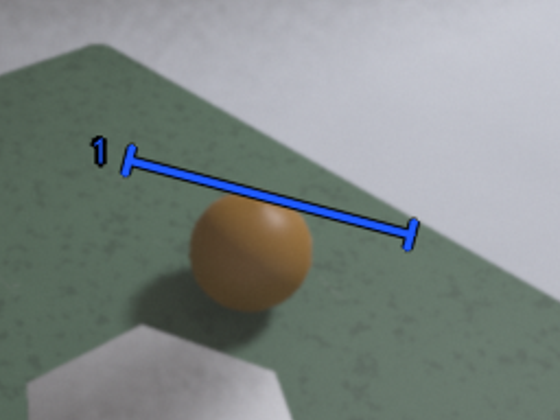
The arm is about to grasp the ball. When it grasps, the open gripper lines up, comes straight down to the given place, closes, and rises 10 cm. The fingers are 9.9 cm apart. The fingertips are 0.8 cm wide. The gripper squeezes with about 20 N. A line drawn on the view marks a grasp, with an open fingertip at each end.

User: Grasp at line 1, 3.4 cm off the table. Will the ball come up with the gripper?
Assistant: No
